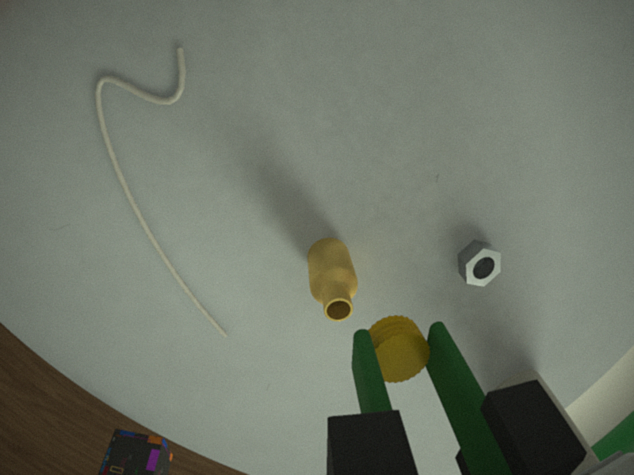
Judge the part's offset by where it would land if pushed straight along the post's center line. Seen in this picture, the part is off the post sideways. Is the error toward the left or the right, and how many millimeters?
Toward the right, 17.1 mm
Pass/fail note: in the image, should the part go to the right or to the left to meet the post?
To the left
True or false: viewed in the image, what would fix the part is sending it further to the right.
False
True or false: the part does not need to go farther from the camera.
False
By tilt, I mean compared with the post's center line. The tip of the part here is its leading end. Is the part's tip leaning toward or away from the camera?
It's leaning away from the camera.
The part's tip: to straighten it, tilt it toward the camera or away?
Toward, by 8°.
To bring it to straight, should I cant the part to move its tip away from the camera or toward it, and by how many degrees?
Tip toward the camera, 8°
